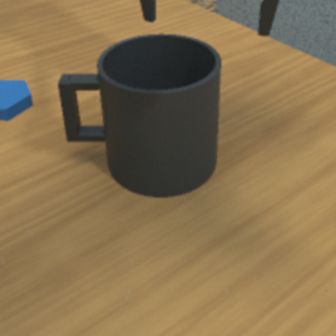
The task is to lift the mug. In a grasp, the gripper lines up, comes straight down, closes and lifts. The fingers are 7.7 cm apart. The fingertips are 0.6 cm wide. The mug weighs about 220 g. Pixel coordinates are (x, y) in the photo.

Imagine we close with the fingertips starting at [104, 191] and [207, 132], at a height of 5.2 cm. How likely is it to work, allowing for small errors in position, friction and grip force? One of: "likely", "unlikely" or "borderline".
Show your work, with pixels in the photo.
Way in: clear.
Between the pads: nothing. They close 0.4 cm to the side of it.
Answer: unlikely
